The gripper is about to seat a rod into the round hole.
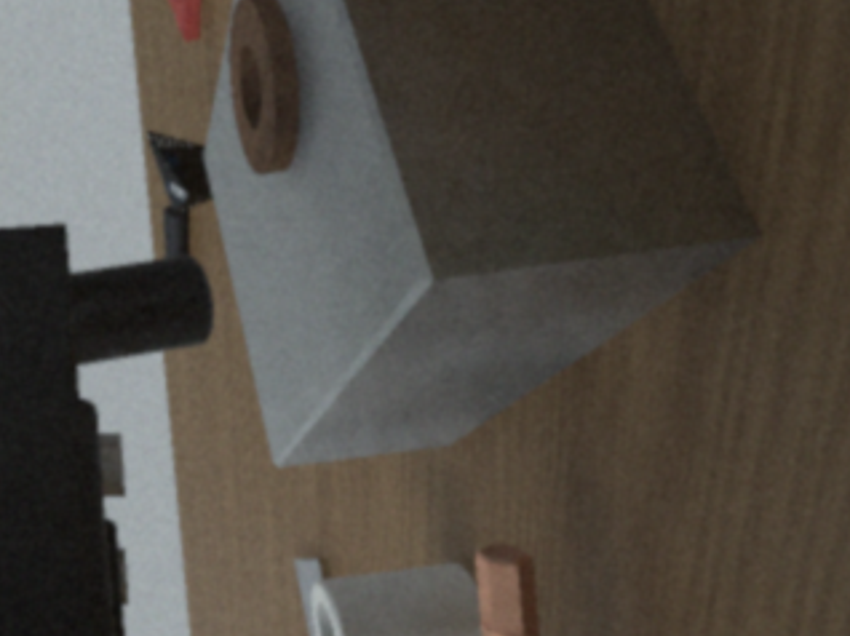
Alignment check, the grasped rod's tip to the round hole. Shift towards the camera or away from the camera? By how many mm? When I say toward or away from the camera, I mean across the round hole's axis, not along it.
away, 17 mm
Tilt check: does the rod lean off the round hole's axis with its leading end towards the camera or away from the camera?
away
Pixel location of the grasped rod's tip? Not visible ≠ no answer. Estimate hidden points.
(199, 298)
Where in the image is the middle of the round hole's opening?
(250, 87)
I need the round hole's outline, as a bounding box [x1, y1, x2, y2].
[239, 44, 261, 129]
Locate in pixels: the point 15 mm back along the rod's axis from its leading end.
(85, 317)
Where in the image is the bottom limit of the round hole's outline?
(255, 129)
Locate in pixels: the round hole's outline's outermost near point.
(260, 81)
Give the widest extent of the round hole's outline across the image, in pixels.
86 px
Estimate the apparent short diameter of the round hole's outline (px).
20 px
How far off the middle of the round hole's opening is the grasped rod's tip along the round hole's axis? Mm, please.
14 mm
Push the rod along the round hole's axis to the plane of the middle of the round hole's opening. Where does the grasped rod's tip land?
(306, 283)
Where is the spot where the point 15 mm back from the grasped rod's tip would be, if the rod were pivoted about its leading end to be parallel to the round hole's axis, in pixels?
(83, 314)
